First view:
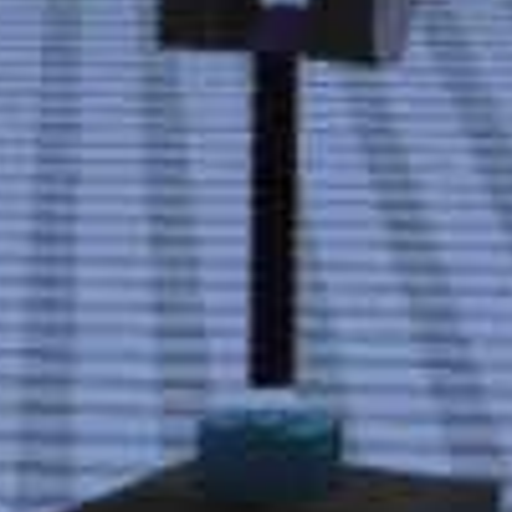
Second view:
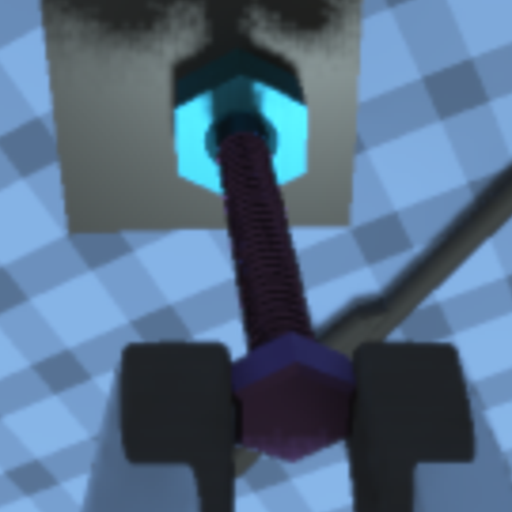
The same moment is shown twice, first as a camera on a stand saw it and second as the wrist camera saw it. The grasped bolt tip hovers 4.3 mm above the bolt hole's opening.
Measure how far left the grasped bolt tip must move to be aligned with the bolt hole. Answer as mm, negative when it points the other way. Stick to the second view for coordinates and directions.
0.1
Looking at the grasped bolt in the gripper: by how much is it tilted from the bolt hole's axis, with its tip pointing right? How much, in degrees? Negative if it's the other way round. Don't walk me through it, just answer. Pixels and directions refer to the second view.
-3
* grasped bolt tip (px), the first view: (271, 385)
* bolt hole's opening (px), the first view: (271, 421)
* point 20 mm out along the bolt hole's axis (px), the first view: (283, 247)
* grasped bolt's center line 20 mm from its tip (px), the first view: (273, 209)
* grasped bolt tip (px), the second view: (243, 154)
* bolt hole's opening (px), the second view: (241, 141)
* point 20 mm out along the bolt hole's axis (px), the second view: (249, 237)
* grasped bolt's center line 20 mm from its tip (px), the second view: (263, 256)
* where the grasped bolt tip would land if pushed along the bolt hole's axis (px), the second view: (241, 136)
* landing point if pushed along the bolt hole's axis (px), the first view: (268, 422)
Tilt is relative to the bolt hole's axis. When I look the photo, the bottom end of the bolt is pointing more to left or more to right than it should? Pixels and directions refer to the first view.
right
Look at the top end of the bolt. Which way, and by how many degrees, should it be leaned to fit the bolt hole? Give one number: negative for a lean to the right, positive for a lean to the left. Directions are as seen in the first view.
-3°
